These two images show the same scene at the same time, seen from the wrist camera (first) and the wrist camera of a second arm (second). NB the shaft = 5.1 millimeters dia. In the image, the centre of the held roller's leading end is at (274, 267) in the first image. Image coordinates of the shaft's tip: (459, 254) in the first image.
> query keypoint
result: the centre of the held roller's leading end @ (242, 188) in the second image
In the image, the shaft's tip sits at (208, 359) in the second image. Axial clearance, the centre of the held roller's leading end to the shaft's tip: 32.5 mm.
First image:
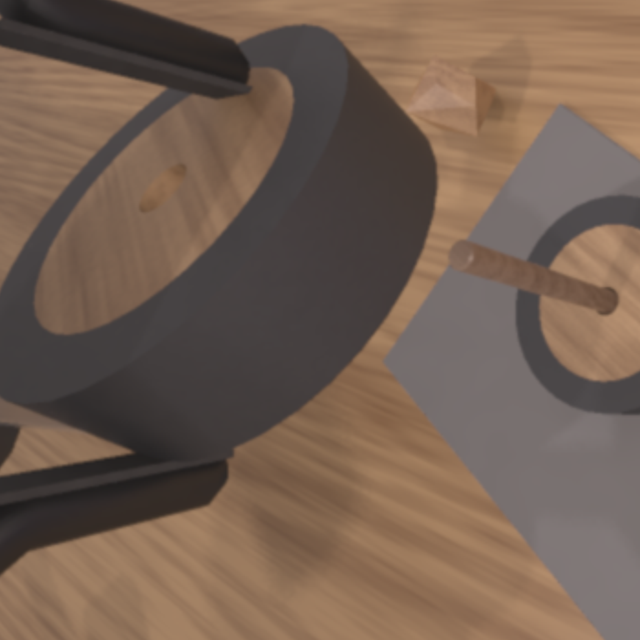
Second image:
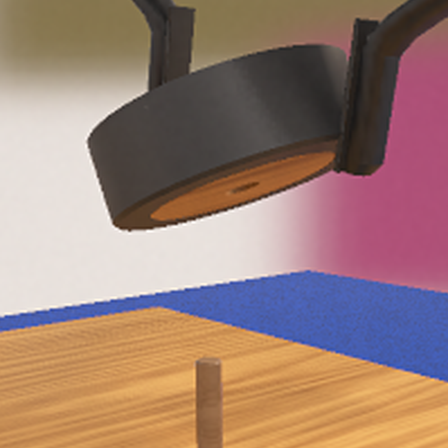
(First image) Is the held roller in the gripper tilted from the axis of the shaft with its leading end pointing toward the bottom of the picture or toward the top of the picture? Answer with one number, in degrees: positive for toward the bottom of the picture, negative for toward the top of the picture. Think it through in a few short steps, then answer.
Leading end at (274, 267)
10 mm back along its center line: (205, 218)
If it were straight, that would be at (194, 249)
The difference has a component of 33.3 px toward the top of the picture
At about 9.38 px/mm, that's 33.3 / 9.38 = 3.6 mm
Its back end leans asin(3.6 / 10) = 21° that way, so its leading end points toward the bottom of the picture
So: 21
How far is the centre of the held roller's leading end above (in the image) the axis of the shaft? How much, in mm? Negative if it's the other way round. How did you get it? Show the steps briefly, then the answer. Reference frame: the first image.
Leading end at (274, 267), shaft at (459, 254)
Gap along the axis ≈ 32.5 mm
Pushed straight on, it lands at (453, 306)
Its miss has a component of 52.1 px toward the bottom of the picture
Scale that way ≈ 6.39 px/mm
Offset = 52.1 / 6.39 = 8.2 mm
So: -8.2
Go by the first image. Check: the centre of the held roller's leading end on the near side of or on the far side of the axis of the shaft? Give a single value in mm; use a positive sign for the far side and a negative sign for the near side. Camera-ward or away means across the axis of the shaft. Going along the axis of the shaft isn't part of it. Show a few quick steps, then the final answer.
The first image: leading end at (274, 267), shaft at (459, 254)
The second image: leading end at (242, 188), shaft at (208, 359)
Let g be the gap along the axis, d the offset away from the first image's camera, and s the offset downward in the first image
s ≈ 8.2 mm
In the first image it looks 19.9 mm out along the axis: 0.66 g + 0.75 d - 0.04 s = 19.9
In the second image it looks 29.9 mm out along the axis: 0.97 g - 0.16 d - 0.2 s = 29.9
Solving: g = 32.3 mm, d = -1.4 mm
So: -1.4
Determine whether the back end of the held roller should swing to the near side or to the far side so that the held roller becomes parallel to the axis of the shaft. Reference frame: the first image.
near side
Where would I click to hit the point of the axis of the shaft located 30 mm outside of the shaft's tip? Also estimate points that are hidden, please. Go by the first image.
(302, 204)
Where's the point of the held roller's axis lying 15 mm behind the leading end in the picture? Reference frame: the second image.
(216, 107)
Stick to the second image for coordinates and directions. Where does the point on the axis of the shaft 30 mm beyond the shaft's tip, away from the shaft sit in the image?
(206, 200)
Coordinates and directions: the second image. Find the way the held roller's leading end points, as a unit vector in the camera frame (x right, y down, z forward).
[0.30, 0.95, -0.04]
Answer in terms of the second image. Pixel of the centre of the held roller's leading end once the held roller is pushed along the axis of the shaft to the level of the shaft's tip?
(243, 367)
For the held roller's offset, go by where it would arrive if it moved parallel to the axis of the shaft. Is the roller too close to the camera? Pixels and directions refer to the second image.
Yes.
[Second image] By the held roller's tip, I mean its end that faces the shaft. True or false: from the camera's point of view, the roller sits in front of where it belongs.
True
